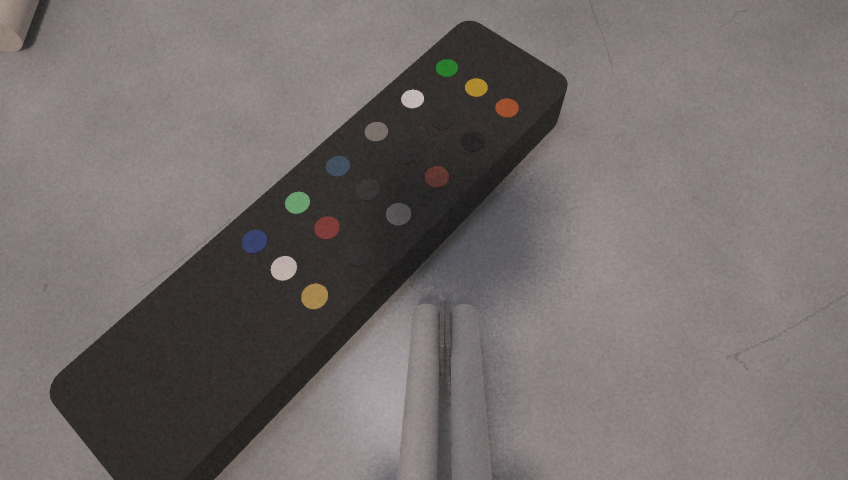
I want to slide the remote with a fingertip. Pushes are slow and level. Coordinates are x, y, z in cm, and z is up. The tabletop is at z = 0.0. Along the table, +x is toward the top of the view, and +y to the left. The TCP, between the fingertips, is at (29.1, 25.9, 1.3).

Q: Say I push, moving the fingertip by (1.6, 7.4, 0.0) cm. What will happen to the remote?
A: It slides, and turns clockwise by about 30° (seen from above).

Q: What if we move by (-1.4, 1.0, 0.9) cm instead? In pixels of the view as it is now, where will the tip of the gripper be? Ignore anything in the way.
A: (404, 362)

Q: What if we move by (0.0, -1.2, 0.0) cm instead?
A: (492, 314)

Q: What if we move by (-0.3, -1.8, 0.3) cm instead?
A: (516, 321)

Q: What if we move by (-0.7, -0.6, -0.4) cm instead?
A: (467, 345)
